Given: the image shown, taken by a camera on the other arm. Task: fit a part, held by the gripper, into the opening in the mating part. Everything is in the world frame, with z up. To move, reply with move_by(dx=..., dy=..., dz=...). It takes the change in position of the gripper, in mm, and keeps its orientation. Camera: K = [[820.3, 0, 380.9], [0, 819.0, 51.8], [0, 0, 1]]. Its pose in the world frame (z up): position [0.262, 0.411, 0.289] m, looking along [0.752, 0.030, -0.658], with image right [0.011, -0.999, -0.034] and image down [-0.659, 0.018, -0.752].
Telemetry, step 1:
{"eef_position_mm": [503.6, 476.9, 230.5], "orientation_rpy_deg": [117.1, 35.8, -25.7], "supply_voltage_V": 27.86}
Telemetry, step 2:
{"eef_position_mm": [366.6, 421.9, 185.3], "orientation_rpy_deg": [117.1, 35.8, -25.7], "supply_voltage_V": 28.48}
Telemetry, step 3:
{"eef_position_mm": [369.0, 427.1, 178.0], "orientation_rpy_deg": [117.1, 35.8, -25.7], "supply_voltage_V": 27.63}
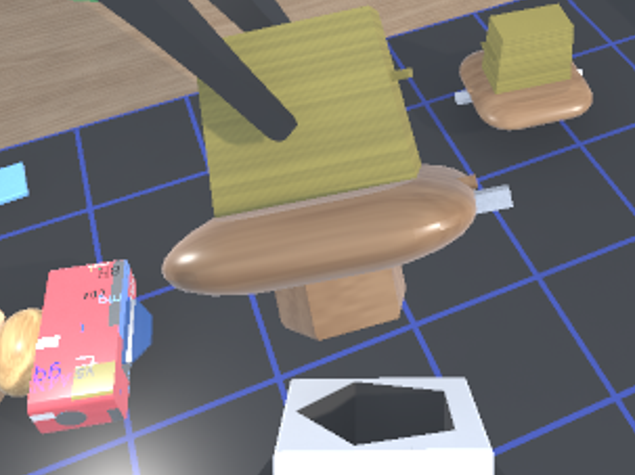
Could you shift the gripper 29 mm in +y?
move_by(dx=0.0, dy=29.0, dz=0.0)
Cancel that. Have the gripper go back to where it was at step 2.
move_by(dx=-2.4, dy=-5.2, dz=7.3)
